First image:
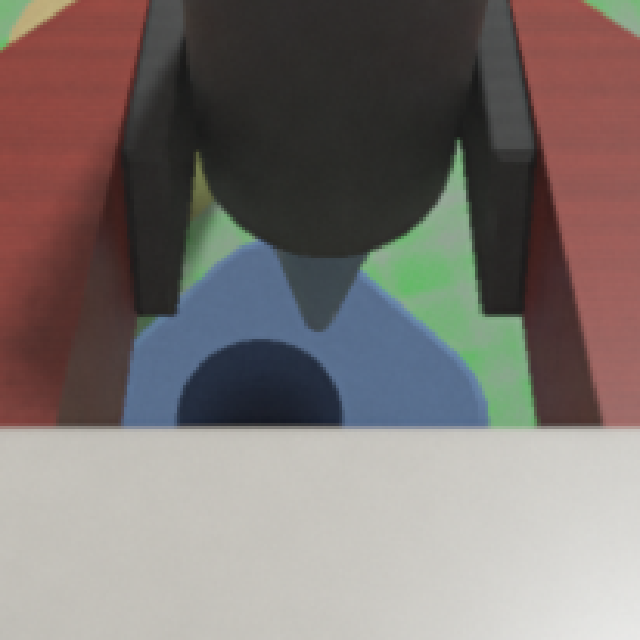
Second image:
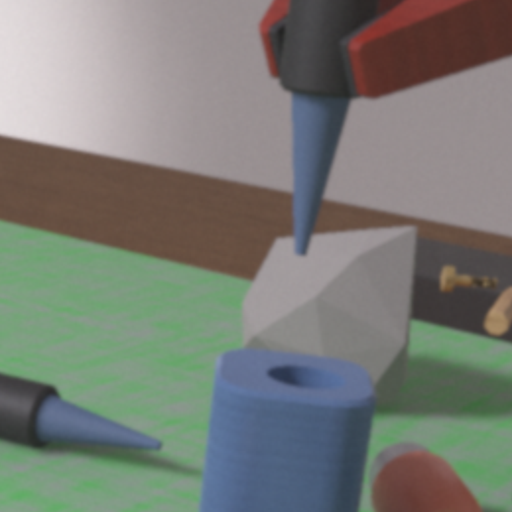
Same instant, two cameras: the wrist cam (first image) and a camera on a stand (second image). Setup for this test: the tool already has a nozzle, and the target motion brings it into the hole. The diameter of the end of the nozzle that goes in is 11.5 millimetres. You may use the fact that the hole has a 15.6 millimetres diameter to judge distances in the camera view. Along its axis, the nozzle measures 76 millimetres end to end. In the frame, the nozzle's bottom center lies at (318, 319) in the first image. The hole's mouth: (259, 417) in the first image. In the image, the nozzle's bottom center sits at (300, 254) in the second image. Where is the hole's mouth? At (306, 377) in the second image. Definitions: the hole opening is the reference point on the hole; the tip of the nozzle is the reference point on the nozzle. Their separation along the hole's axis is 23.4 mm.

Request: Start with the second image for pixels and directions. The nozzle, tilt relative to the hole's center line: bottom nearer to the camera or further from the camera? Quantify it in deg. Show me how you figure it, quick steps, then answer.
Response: If it were straight, the nozzle would be seen about 79° from end-on
It's seen about 80° from end-on
Its upper end leans 80 - 79 = 1° further from the camera, so its bottom points nearer to the camera
So: 1 deg nearer
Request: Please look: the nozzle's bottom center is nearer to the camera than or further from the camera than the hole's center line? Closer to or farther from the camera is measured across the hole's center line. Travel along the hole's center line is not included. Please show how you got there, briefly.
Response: The second image: bottom at (300, 254), hole at (306, 377)
The first image: bottom at (318, 319), hole at (259, 417)
Let g be the gap along the axis, d the offset away from the second image's camera, and s the offset to the right in the second image
s ≈ -4.3 mm
In the second image it looks 23.4 mm out along the axis: 0.96 g + 0.27 d = 23.4
In the first image it looks 7.4 mm out along the axis: 0.31 g - 0.75 d - 0.58 s = 7.4
Solving: g = 23.5 mm, d = 3.2 mm
So: further
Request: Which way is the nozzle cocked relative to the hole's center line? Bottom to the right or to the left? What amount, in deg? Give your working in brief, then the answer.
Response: Bottom at (300, 254)
30 mm back along its center line: (321, 97)
If it were straight, that would be at (321, 97)
The difference has a component of 0.1 px to the left
At about 5.36 px/mm, that's 0.1 / 5.36 = 0.0 mm
Its upper end leans asin(0.0 / 30) = 0° that way
So: 0 deg
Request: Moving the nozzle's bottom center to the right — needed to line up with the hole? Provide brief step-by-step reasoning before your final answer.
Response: Bottom at (300, 254), hole at (306, 377)
Gap along the axis ≈ 23.4 mm
Pushed straight in, it lands at (285, 369)
Its miss has a component of 21.8 px to the left
Scale that way ≈ 5.09 px/mm
Offset = 21.8 / 5.09 = 4.3 mm
So: yes
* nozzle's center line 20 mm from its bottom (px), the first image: (323, 216)
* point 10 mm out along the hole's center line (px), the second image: (313, 327)
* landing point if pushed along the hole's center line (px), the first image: (316, 411)
